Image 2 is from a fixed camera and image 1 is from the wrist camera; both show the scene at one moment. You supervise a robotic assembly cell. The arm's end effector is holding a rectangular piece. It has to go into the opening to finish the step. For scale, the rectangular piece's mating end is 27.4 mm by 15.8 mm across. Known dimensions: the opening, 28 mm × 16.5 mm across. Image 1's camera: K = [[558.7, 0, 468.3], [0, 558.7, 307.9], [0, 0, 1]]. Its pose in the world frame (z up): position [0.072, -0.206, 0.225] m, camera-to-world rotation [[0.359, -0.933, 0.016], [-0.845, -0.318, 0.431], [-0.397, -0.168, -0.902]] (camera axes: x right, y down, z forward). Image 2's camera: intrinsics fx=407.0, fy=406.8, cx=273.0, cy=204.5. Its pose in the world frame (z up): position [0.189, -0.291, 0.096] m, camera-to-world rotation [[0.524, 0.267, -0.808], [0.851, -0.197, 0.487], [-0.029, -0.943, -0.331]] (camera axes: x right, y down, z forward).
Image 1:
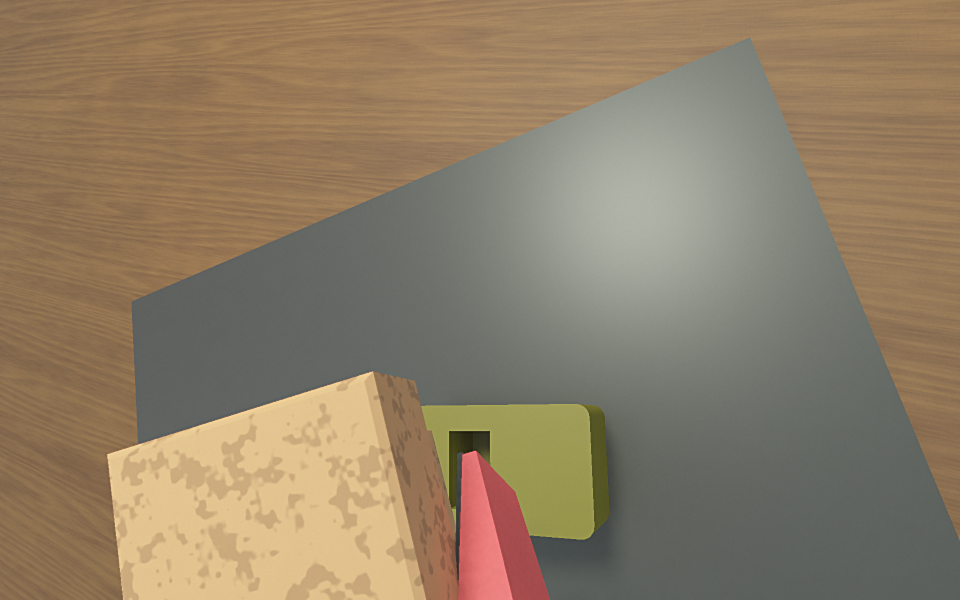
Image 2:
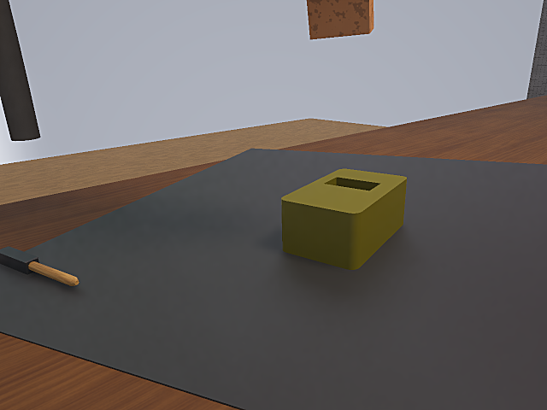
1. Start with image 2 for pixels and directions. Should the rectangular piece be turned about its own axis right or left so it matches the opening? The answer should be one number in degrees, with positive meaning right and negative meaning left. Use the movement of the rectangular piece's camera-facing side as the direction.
-16
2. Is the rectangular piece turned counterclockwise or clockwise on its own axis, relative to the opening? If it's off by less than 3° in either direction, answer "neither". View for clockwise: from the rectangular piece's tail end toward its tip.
Counterclockwise
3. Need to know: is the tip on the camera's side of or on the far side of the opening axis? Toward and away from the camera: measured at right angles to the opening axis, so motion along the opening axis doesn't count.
Camera's side
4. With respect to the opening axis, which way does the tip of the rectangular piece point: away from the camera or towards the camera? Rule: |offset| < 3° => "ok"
Away
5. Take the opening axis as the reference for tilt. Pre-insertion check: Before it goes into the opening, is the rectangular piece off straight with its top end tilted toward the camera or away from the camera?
Its top end is tilted 11° toward the camera.
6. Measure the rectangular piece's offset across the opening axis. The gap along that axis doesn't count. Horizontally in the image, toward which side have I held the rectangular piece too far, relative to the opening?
The left.
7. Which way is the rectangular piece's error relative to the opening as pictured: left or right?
Left
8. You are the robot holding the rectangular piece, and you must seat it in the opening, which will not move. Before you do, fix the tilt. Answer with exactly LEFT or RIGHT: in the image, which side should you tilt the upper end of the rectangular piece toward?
RIGHT
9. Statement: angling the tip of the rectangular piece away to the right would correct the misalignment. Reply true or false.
false
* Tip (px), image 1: (414, 499)
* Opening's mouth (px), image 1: (469, 470)
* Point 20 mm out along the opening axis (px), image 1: (445, 475)
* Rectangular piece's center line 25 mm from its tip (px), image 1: (374, 518)
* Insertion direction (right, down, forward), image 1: [0.40, 0.17, 0.90]
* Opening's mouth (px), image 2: (352, 183)
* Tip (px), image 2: (342, 33)
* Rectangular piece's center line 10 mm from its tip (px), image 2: (341, 10)
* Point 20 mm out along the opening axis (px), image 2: (353, 149)
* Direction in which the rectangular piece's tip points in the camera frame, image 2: [0.14, 0.86, 0.49]
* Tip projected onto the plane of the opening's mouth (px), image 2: (338, 193)
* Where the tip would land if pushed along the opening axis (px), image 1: (521, 468)
